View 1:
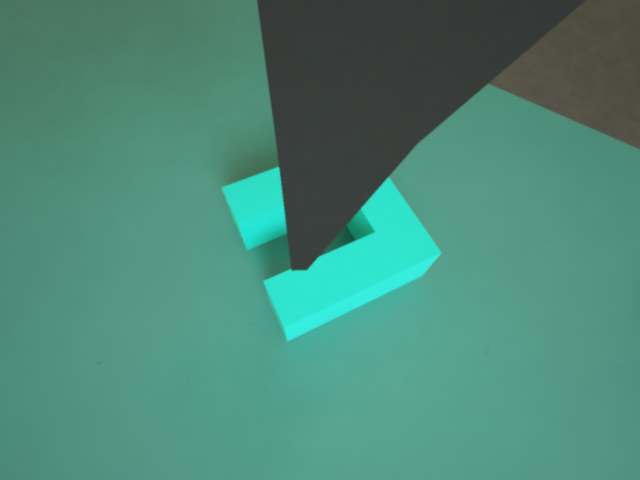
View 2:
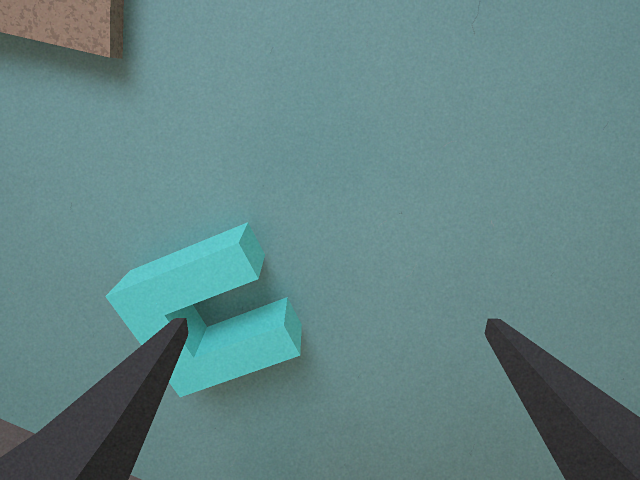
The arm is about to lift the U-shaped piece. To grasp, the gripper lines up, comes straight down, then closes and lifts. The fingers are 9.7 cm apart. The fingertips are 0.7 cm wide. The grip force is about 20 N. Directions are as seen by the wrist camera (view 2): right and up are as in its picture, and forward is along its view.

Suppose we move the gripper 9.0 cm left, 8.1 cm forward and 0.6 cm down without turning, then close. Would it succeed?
Yes.

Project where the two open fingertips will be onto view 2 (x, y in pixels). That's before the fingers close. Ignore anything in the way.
[71, 302] and [254, 302]

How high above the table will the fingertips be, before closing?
1.8 cm
